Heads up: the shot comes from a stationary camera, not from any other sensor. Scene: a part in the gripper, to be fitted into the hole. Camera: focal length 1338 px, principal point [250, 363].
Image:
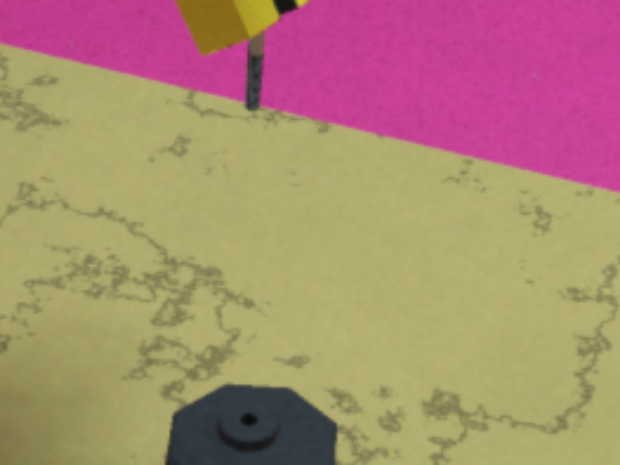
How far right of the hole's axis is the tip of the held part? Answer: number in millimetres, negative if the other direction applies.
-1.3
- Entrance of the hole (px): [248, 419]
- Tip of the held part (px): [252, 106]
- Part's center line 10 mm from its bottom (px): [255, 61]
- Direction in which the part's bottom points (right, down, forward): [-0.05, 0.68, 0.73]
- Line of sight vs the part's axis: 54.0 degrees
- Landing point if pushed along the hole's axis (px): [243, 424]
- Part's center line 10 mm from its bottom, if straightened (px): [253, 58]
